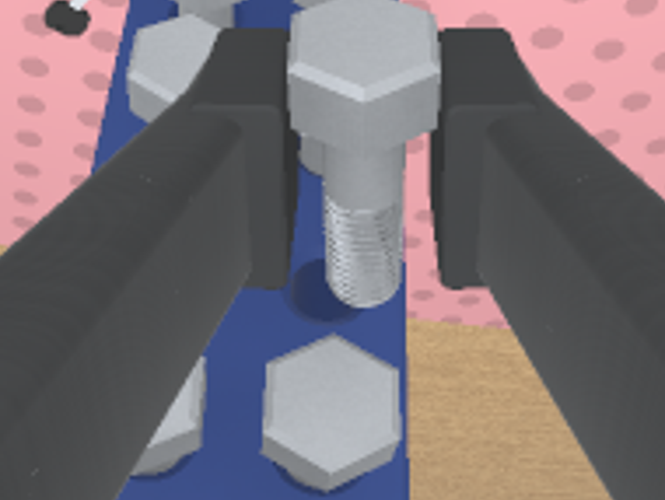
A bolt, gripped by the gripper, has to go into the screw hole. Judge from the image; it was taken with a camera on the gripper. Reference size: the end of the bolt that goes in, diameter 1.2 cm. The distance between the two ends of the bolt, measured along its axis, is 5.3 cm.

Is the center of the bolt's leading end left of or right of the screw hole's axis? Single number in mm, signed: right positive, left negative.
+6

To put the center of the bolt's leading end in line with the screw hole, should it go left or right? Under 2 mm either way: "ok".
left

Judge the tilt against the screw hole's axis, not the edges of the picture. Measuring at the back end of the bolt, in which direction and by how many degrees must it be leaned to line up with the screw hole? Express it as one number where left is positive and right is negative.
-7°

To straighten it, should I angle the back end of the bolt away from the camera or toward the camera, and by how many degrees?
Toward the camera, 6 degrees

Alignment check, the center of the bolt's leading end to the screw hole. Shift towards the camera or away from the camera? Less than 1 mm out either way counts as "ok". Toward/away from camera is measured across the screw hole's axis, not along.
away

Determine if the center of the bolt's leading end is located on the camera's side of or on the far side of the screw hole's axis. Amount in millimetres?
camera's side, 4 mm
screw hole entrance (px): [326, 284]
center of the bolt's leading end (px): [364, 279]
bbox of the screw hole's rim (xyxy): [290, 253, 362, 316]
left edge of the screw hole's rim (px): [290, 277]
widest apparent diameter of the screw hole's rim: 73 px
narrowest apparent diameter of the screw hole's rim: 63 px
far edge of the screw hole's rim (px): [332, 254]
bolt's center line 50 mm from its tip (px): [364, 52]
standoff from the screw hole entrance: 12 mm
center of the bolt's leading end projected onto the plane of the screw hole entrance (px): [356, 309]
